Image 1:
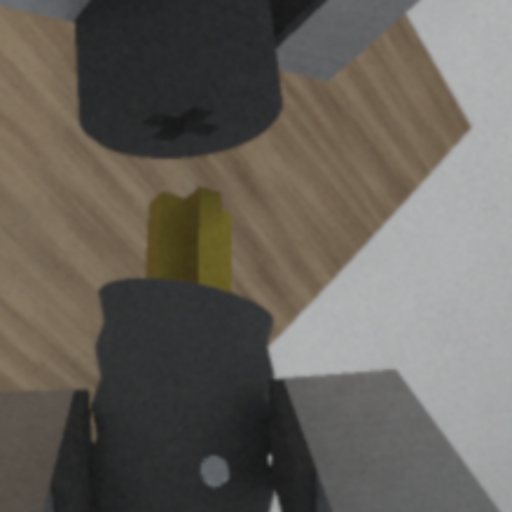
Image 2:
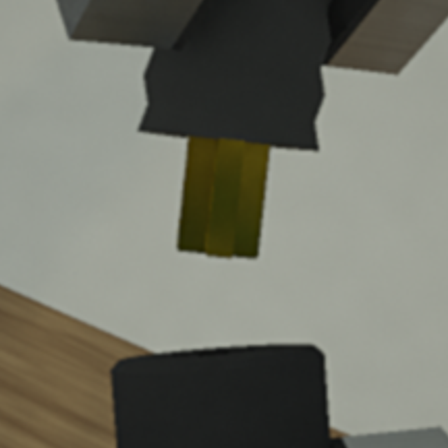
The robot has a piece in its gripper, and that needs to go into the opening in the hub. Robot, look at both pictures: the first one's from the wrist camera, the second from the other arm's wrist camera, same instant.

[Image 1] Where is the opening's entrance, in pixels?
(181, 125)
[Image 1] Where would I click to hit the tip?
(190, 206)
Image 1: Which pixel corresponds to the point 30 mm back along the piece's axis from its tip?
(185, 438)
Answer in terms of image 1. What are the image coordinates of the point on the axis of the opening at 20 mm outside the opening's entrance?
(194, 273)
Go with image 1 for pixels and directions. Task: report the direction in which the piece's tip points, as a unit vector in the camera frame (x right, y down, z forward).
[0.05, -0.81, 0.58]
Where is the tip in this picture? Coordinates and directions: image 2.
(216, 254)
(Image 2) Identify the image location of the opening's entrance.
(213, 352)
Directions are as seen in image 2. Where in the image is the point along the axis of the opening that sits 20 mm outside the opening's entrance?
(201, 193)
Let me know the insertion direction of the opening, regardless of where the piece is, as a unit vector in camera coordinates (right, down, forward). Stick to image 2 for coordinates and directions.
[0.08, 0.99, -0.07]
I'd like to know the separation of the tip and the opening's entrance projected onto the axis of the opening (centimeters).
1.21 cm
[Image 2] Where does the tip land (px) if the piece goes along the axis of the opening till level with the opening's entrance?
(224, 353)
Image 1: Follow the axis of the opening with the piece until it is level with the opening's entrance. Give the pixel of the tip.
(182, 117)
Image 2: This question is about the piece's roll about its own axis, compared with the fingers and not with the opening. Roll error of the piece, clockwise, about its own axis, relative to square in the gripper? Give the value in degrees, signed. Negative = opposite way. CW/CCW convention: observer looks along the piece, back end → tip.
30.5
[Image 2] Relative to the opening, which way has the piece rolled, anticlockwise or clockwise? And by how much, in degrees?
Anticlockwise, 3.3°
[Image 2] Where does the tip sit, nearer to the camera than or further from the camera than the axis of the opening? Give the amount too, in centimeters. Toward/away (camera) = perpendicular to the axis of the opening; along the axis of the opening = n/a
Nearer, 0.21 cm
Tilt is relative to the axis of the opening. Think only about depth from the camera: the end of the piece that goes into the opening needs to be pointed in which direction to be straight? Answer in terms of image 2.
Toward the camera
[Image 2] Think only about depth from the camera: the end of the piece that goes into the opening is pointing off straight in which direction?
Away from the camera
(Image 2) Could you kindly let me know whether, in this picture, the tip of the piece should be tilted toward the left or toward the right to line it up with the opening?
The tip should be tilted toward the right.
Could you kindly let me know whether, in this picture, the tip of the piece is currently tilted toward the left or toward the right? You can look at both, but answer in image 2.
The tip is tilted toward the left.
